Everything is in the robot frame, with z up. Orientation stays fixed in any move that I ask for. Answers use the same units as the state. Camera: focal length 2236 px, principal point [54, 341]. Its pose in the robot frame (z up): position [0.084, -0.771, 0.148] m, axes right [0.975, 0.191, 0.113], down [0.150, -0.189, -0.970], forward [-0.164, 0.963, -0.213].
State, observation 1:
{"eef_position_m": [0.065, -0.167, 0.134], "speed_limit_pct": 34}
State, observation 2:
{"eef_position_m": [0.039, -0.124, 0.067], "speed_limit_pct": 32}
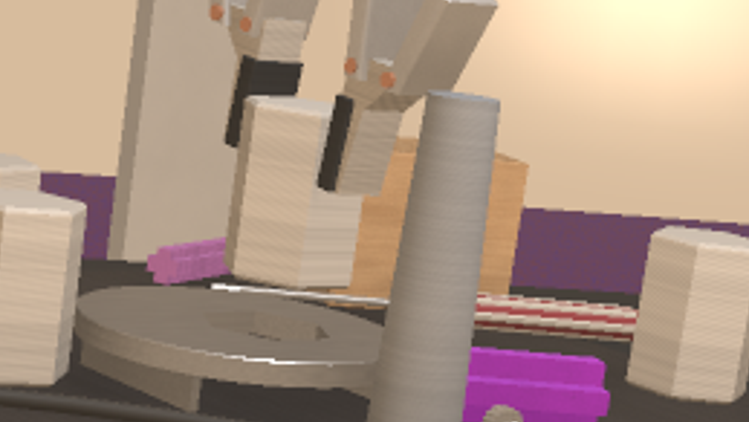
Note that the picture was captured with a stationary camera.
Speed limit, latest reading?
32%

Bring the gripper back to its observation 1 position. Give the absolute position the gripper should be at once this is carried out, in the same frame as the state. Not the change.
[0.065, -0.167, 0.134]

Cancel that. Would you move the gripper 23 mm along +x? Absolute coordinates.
[0.062, -0.124, 0.067]
